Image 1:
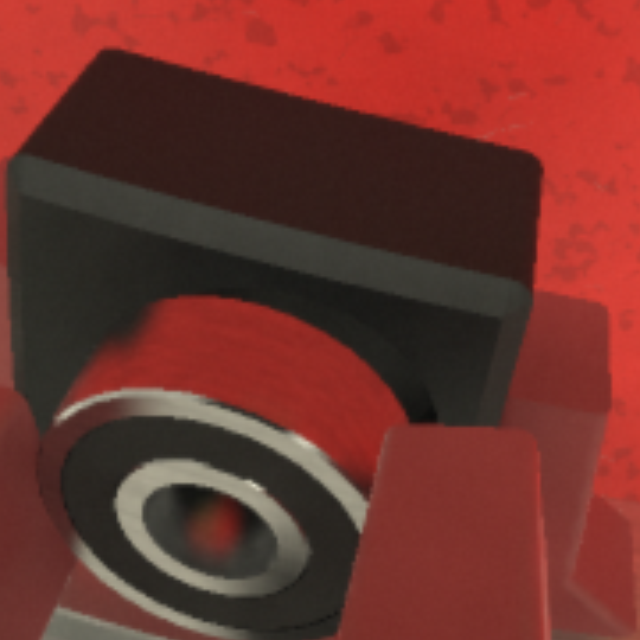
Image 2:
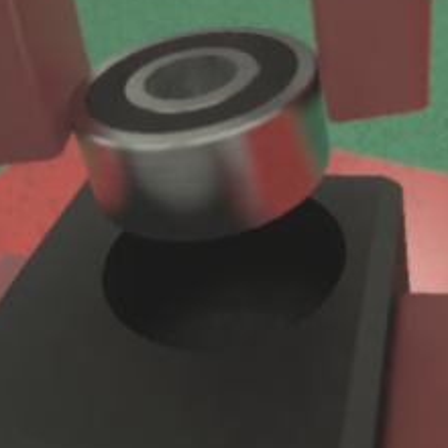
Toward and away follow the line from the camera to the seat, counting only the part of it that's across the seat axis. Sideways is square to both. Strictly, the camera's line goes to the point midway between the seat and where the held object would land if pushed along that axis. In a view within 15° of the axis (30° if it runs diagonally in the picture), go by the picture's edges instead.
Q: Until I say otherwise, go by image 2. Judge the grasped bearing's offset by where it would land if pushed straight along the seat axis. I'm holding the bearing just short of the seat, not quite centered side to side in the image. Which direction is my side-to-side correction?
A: Leftward.

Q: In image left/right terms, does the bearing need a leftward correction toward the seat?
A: Yes

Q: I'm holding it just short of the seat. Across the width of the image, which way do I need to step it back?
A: To the left.

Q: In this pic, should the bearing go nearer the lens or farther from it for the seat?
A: Nearer

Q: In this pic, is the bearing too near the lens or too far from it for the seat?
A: Too far

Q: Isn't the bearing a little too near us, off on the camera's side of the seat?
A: No
